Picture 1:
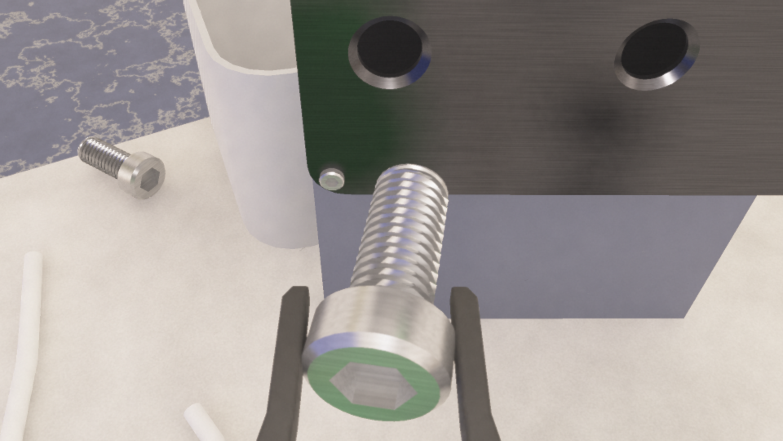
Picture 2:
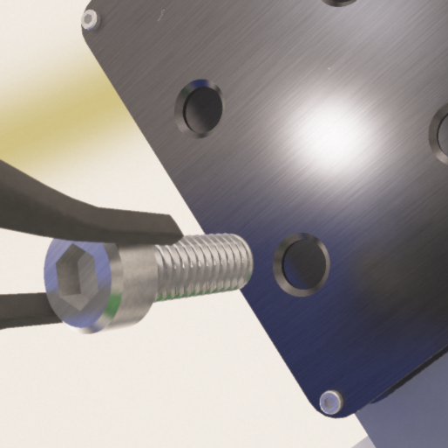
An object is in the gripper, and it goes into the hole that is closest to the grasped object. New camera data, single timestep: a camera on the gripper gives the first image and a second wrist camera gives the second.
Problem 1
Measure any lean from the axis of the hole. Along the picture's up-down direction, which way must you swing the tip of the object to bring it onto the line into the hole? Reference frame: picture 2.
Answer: Downward
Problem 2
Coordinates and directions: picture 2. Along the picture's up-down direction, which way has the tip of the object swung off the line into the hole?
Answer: Upward
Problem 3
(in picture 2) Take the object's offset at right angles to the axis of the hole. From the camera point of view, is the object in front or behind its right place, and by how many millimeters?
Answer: In front, 3.6 mm
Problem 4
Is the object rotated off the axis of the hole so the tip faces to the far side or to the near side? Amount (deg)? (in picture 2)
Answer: Near side, 9 degrees
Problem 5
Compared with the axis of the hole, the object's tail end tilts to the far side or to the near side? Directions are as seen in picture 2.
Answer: Far side
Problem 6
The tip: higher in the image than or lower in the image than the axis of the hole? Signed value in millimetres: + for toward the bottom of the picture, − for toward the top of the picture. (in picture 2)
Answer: -0.4
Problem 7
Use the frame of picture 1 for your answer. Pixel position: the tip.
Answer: [412, 190]
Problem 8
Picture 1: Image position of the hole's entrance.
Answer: [389, 54]
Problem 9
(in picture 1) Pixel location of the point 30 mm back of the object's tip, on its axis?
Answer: [380, 348]
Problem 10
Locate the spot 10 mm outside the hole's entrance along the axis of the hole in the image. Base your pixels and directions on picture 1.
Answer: [390, 84]
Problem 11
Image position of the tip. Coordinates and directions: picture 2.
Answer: [232, 262]
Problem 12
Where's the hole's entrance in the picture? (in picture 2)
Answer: [300, 264]
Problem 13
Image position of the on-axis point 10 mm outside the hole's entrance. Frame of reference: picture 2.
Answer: [281, 264]
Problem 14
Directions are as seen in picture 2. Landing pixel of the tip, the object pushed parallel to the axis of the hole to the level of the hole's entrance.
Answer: [313, 263]
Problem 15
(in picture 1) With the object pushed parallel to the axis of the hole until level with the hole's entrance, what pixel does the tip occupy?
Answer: [405, 62]
